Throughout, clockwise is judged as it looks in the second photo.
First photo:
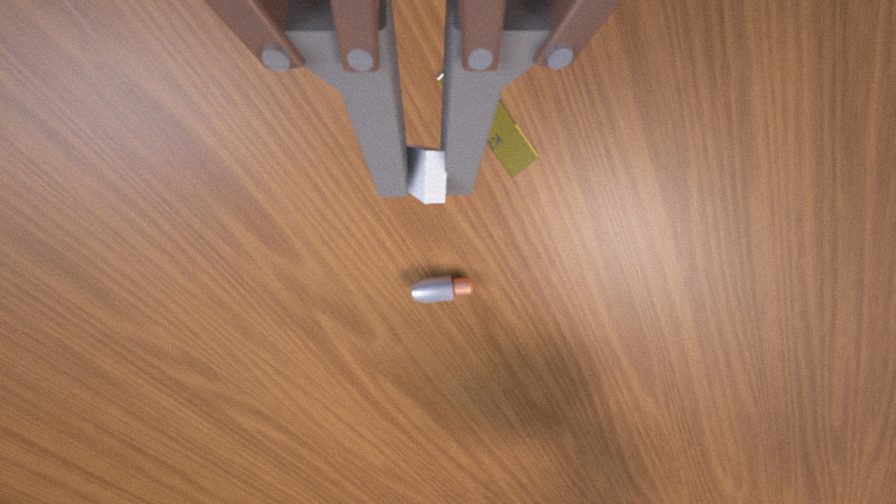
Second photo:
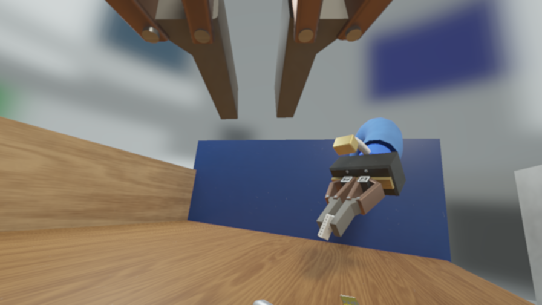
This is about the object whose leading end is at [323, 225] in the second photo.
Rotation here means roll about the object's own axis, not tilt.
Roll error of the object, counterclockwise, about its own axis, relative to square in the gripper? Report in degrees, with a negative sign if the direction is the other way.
-17
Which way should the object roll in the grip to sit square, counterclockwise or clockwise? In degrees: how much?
Counterclockwise, 17 degrees
